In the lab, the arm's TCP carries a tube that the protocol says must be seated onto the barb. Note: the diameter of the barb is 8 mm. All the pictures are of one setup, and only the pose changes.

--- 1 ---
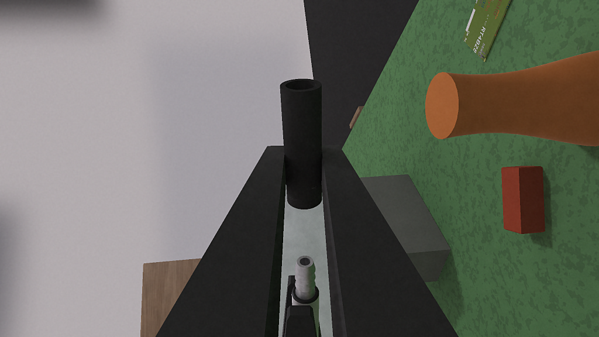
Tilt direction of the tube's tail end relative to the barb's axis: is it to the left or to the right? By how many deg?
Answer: Left, 1°

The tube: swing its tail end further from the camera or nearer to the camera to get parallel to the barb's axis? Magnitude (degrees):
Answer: 0°

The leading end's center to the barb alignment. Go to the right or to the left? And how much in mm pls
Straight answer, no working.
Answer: 0 mm
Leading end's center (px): [304, 199]
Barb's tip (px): [305, 261]

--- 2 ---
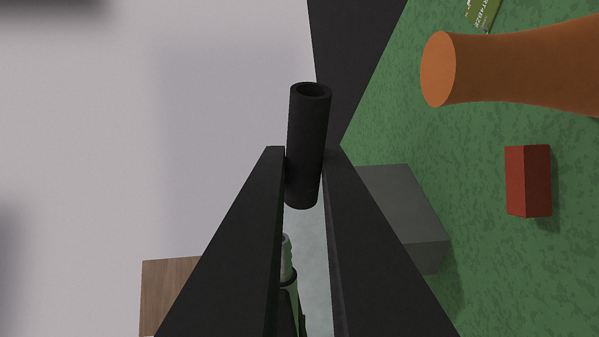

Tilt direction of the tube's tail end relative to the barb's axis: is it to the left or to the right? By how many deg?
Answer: Right, 5°

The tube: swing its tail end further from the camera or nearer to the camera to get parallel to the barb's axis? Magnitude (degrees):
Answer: Further, 5°

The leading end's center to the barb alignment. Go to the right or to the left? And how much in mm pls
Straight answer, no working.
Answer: Left, 7 mm
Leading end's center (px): [300, 198]
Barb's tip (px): [279, 238]

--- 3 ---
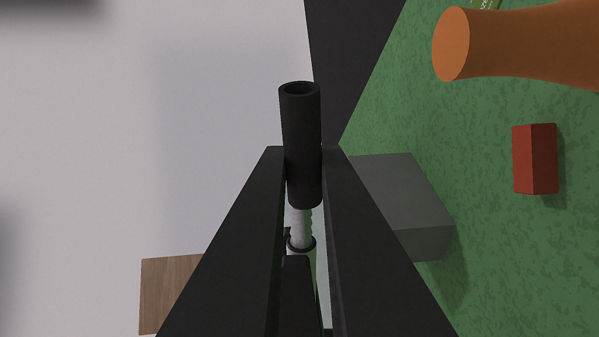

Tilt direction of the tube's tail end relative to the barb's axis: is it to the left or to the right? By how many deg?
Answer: Left, 2°

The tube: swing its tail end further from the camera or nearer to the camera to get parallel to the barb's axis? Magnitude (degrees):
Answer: Further, 4°

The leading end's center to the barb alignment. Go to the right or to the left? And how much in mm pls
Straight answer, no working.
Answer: Left, 2 mm
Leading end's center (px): [305, 199]
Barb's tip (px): [300, 204]

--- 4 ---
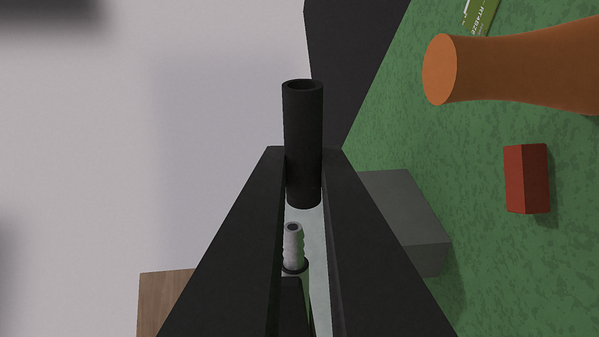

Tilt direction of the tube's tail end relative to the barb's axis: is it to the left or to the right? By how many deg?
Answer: 0°

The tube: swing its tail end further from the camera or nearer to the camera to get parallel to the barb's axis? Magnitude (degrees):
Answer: Further, 2°

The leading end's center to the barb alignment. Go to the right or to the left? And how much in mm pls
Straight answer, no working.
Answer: Left, 4 mm
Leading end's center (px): [303, 199]
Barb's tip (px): [292, 226]

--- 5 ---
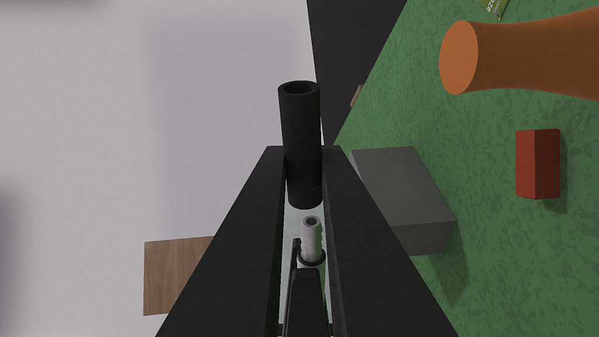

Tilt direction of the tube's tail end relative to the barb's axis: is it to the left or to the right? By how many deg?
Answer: Left, 2°

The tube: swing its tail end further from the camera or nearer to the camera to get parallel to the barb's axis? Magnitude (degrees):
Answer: 0°

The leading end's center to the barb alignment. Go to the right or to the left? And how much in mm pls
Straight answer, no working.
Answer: Right, 2 mm
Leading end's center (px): [305, 199]
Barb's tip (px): [311, 221]

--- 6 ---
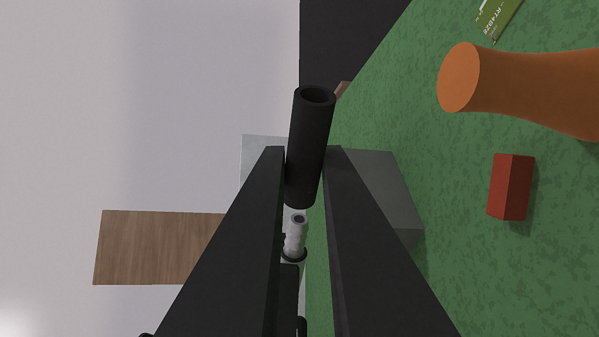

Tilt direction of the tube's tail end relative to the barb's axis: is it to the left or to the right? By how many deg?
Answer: Left, 1°

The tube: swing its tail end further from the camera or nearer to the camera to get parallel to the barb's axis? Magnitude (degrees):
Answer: Further, 4°

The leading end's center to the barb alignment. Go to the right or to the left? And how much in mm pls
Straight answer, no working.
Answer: Right, 2 mm
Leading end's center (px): [298, 197]
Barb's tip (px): [299, 218]

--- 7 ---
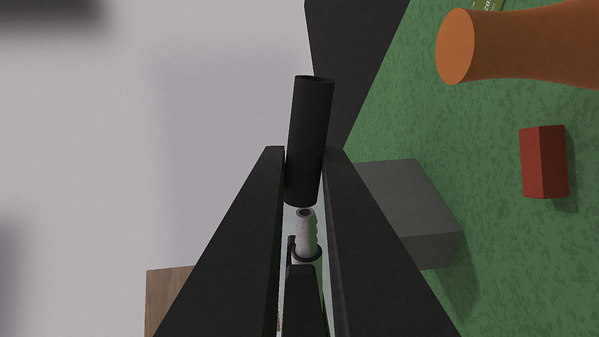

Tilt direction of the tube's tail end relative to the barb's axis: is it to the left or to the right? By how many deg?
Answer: Right, 9°

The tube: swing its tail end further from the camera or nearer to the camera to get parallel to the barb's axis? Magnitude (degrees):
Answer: Nearer, 7°

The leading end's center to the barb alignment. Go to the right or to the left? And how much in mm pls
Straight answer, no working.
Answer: Right, 2 mm
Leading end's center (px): [299, 199]
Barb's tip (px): [305, 212]
